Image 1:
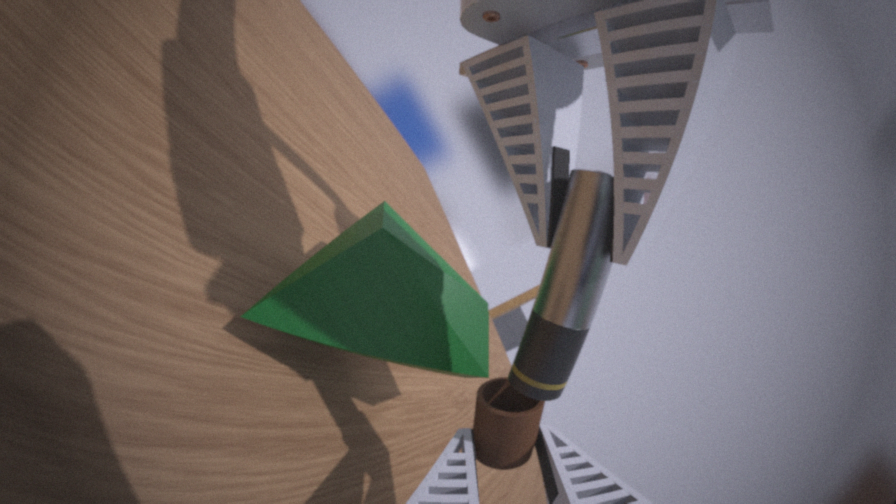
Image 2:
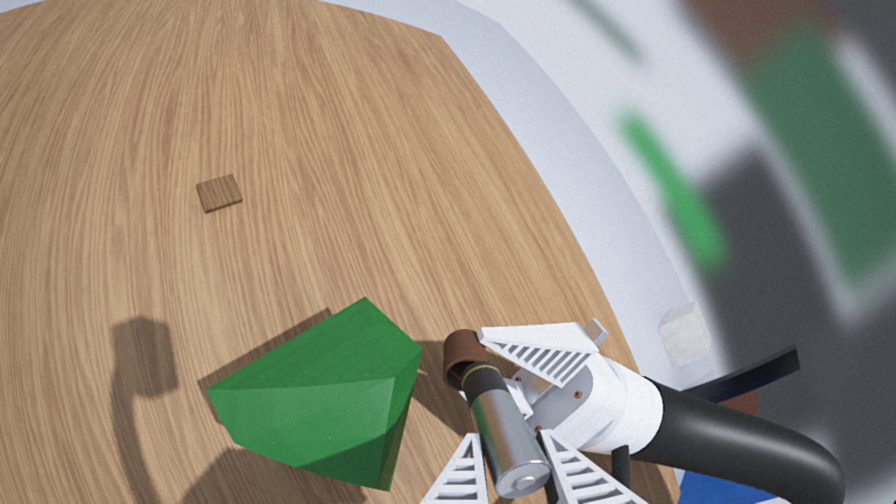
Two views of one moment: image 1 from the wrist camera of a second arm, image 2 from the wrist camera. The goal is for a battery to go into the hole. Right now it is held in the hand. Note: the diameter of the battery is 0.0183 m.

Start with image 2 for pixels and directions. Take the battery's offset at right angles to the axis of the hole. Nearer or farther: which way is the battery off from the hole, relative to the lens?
Nearer
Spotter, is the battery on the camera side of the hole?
Yes
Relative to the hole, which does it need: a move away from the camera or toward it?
away
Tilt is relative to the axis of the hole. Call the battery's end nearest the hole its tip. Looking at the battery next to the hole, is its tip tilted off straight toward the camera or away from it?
Its tip is tilted off away from the camera.
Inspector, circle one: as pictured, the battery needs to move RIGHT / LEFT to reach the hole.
Left
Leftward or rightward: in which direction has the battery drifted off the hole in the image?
Rightward
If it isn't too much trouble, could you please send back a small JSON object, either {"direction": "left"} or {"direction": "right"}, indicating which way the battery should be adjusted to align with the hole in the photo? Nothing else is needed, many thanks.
{"direction": "left"}
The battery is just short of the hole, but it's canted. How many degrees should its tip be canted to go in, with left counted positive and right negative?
-8°
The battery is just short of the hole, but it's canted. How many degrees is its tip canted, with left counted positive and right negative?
+8°
